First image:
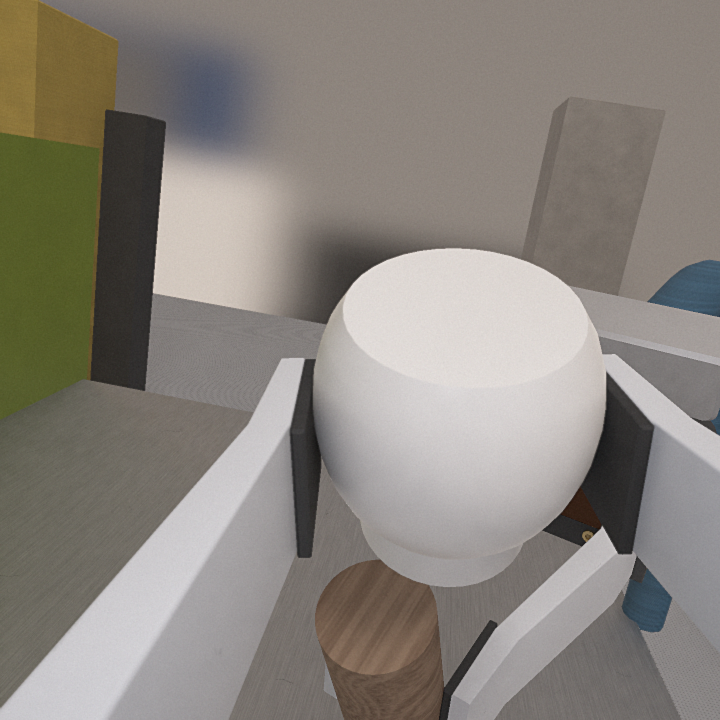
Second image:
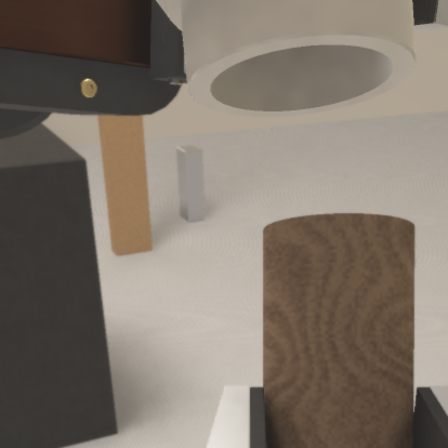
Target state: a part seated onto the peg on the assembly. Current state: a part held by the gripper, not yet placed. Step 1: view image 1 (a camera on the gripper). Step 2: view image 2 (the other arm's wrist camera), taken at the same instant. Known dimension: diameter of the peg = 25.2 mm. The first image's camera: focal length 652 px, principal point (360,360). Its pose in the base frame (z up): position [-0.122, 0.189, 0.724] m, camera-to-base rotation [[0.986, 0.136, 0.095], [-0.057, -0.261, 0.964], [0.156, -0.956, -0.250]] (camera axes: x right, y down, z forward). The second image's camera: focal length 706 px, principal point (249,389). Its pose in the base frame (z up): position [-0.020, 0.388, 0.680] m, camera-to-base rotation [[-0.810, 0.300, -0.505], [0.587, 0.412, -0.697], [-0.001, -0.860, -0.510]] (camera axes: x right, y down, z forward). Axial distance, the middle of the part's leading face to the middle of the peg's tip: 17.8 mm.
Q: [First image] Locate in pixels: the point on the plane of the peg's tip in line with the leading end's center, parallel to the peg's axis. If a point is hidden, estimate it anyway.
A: (445,565)

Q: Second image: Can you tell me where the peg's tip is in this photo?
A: (338,229)

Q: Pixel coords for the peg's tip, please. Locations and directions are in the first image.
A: (375,613)

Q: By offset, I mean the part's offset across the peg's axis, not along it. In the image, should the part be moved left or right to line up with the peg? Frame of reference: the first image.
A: Left

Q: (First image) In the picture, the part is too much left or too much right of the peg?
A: Too much right

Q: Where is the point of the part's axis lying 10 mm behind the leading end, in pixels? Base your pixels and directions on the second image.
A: (294,9)

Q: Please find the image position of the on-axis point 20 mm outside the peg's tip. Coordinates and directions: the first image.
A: (363,555)

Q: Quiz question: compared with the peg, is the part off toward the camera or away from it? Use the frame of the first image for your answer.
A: Away from it

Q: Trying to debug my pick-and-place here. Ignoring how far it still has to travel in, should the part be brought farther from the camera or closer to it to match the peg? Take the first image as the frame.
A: Closer

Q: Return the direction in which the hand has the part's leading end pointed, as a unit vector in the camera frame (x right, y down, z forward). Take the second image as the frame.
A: [0.09, 0.99, 0.09]

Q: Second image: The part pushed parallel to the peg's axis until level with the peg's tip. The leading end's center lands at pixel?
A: (300,206)

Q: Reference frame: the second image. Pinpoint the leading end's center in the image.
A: (300,82)

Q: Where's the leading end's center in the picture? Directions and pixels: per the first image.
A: (442,513)

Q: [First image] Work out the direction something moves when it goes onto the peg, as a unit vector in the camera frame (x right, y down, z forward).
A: [0.12, 0.77, 0.62]

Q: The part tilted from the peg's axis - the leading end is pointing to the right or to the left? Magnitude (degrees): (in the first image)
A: Left, 6°

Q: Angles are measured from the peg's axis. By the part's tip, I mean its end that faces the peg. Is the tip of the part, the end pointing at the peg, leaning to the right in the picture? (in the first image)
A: No

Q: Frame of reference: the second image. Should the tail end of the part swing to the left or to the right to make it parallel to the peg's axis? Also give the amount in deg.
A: Right, 5°

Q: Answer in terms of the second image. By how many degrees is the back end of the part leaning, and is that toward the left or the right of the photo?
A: 5°, toward the left.
